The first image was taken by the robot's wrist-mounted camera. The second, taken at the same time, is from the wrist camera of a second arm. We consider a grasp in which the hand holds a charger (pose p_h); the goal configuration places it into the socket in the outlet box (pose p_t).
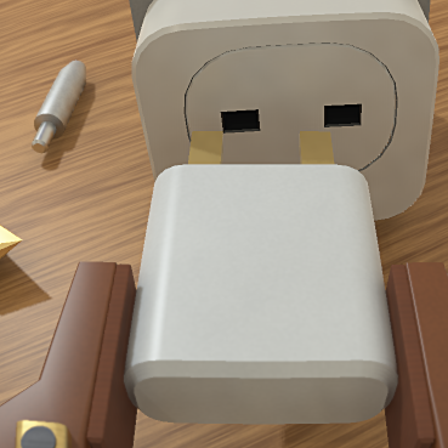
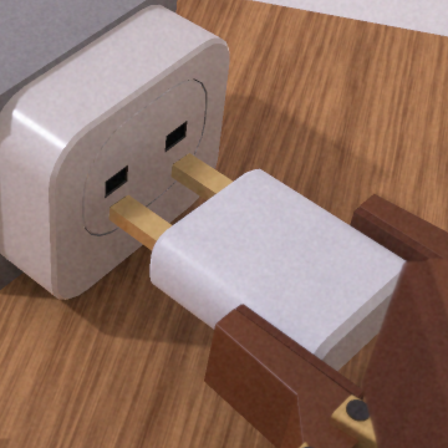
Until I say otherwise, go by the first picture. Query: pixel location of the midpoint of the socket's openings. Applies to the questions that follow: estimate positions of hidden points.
(291, 118)

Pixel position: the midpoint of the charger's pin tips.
(261, 137)

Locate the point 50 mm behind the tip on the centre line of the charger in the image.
(260, 337)

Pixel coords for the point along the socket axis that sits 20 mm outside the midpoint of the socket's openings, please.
(296, 179)

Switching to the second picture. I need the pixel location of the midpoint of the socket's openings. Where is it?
(146, 158)

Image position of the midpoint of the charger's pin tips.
(148, 184)

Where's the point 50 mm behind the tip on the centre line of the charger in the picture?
(319, 301)

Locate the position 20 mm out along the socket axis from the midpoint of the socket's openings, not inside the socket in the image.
(210, 199)

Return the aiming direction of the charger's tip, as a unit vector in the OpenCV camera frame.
[-0.69, -0.50, 0.52]

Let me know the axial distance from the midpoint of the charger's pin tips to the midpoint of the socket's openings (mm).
6 mm

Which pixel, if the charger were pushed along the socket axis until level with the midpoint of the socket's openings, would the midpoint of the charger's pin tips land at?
(128, 171)

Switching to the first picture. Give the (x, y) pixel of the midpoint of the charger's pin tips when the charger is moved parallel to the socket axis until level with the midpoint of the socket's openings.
(260, 118)

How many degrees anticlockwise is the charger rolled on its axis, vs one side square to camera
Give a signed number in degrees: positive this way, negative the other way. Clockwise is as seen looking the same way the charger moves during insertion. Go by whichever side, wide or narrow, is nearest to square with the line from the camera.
0

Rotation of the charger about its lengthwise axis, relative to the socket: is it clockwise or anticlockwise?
Clockwise

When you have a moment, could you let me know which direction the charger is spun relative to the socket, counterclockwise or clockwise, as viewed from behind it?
Clockwise

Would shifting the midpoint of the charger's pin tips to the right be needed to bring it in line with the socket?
Yes

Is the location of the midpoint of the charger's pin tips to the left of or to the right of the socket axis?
Left

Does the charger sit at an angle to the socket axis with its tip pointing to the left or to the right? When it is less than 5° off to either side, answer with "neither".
neither

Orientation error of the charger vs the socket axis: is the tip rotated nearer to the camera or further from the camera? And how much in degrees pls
0°

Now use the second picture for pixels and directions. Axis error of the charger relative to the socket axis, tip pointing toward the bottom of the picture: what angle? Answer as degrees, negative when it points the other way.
-1

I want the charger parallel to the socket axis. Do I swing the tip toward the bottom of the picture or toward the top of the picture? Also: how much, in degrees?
Down, 1°

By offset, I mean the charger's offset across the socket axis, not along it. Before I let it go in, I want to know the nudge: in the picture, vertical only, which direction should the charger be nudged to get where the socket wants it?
Up

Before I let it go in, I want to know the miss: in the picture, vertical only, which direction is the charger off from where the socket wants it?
Down
